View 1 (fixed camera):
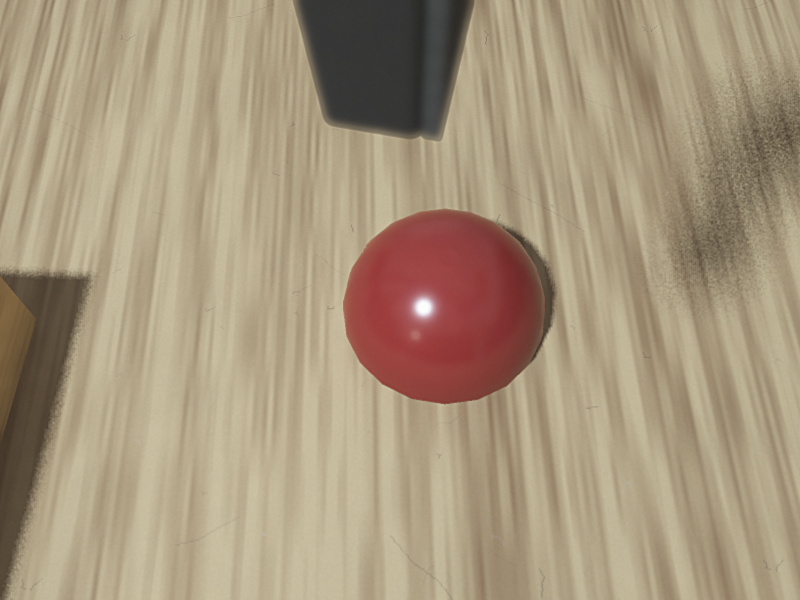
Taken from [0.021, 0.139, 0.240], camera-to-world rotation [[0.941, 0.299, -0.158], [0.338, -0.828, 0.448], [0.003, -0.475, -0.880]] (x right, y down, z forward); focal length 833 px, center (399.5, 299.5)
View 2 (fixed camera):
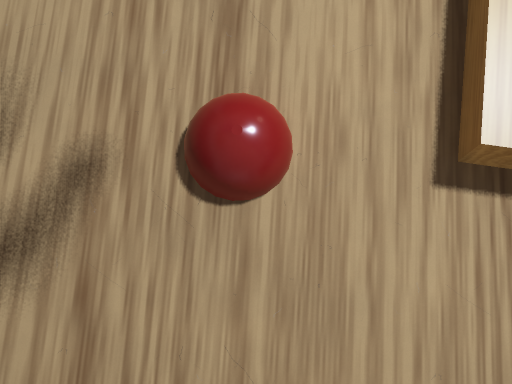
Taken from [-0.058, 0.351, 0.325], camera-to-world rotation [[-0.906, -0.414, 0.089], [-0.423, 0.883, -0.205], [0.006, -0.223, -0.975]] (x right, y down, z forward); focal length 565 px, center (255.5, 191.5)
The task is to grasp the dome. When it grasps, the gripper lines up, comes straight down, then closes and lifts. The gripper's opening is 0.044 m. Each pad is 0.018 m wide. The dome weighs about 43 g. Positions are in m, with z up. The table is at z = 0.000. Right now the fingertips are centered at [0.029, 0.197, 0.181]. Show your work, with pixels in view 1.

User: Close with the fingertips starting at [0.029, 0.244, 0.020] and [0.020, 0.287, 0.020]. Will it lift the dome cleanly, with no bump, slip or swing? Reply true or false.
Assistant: Open fingertips: [547, 369] and [553, 240]
Their height above the table: 0.020 m
Way in: clear.
The fingers overlap it by 0.003 m from their tips.
They only catch its edge, so the first finger pushes it aside.
Answer: false
